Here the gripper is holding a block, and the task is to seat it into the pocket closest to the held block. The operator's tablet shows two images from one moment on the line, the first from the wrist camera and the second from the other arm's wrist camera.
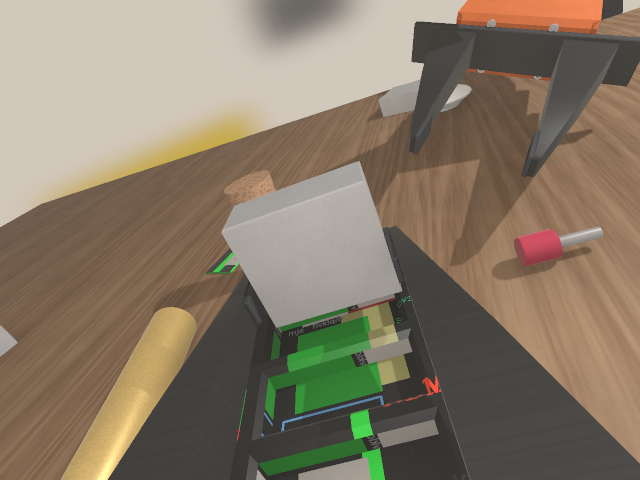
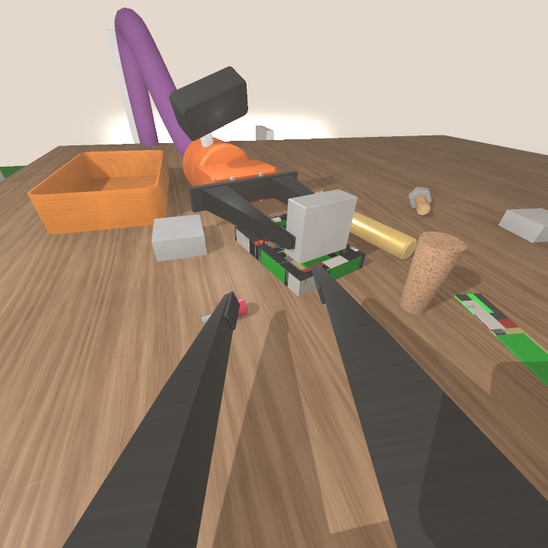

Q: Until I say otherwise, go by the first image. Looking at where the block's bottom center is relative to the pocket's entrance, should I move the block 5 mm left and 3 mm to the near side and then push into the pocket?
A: Yes. It's already straight, so go ahead.
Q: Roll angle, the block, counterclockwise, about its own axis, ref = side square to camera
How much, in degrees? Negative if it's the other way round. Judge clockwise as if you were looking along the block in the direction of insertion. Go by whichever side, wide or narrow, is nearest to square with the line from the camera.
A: -13
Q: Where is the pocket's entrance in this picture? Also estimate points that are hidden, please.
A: (331, 317)
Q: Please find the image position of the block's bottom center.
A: (337, 294)
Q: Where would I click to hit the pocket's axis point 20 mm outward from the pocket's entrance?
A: (313, 276)
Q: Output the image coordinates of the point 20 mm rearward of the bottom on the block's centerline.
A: (318, 252)
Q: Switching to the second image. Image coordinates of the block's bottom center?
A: (315, 250)
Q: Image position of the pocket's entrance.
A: (315, 253)
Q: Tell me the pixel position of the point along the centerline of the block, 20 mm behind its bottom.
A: (319, 228)
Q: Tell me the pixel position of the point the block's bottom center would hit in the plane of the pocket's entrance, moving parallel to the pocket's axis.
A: (314, 257)
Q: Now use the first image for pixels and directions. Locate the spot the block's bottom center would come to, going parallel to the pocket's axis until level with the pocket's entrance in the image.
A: (342, 306)
